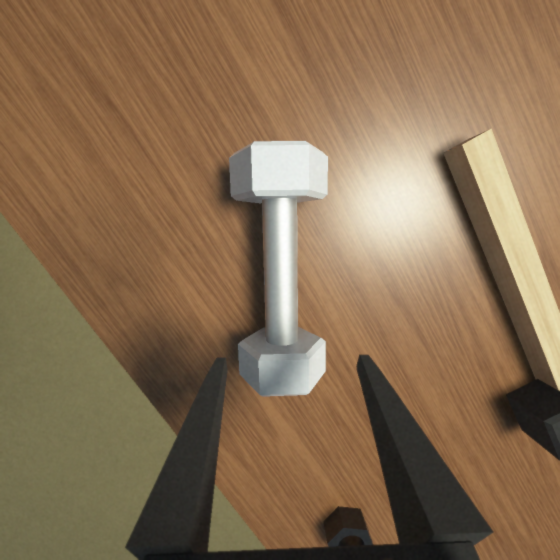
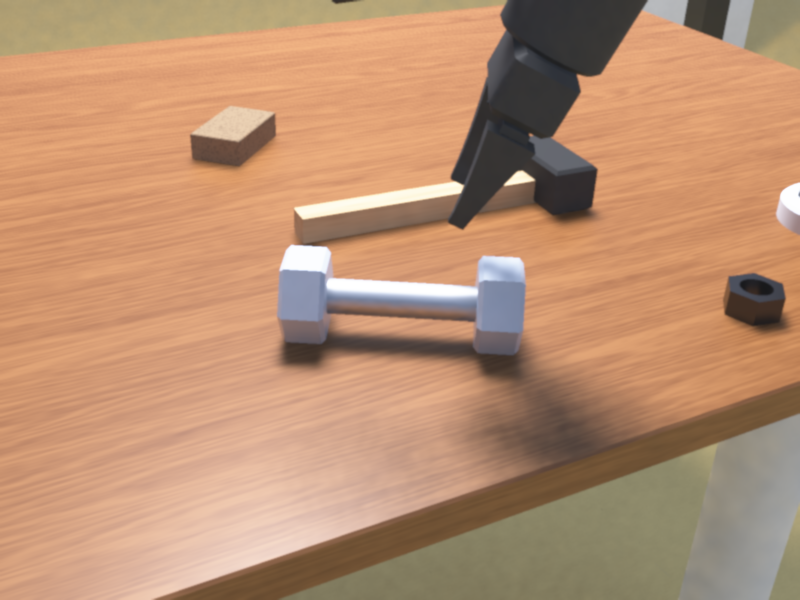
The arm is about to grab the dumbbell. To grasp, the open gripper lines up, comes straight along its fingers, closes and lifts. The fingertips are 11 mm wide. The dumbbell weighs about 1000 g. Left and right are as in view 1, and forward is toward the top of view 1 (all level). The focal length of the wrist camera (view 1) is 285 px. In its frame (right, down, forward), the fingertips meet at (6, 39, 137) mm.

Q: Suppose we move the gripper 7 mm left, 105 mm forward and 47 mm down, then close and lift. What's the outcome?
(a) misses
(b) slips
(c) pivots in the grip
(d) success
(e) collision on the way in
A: b

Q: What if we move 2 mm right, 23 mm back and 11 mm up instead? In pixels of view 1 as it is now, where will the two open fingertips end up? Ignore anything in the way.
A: (228, 421) and (365, 417)

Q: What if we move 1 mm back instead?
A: (226, 364) and (357, 361)

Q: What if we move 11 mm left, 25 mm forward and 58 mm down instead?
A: (221, 287) and (316, 286)

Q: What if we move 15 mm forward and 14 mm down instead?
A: (229, 323) and (350, 321)

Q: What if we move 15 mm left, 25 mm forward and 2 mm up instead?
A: (191, 313) and (330, 311)

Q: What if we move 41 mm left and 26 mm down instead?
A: (158, 342) and (271, 340)

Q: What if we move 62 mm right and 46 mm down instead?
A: (335, 328) and (431, 326)
